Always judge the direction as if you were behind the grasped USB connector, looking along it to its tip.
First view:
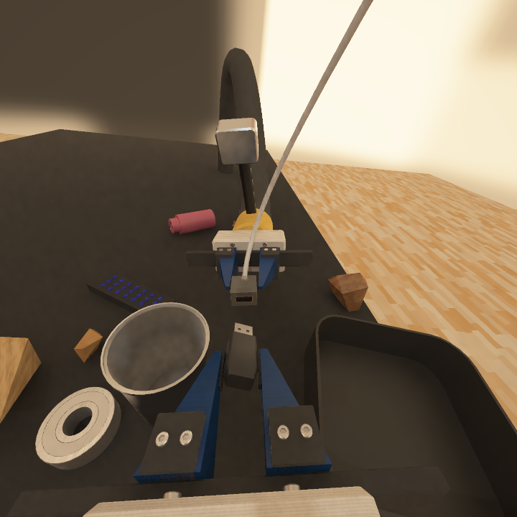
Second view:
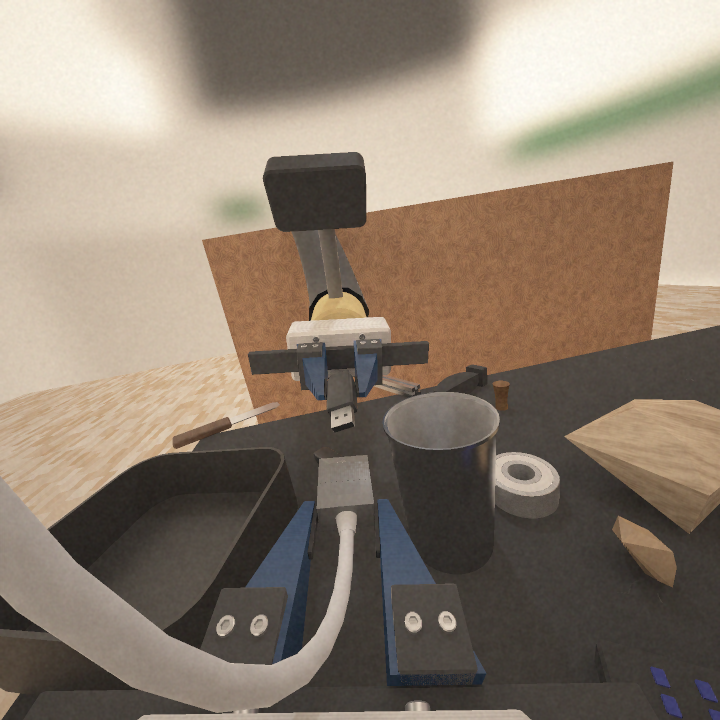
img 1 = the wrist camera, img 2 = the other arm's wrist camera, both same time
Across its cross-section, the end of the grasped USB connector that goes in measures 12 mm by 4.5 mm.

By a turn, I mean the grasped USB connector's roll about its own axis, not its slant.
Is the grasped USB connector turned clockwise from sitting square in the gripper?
Yes

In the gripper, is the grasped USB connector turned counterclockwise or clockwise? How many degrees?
Clockwise, 19 degrees
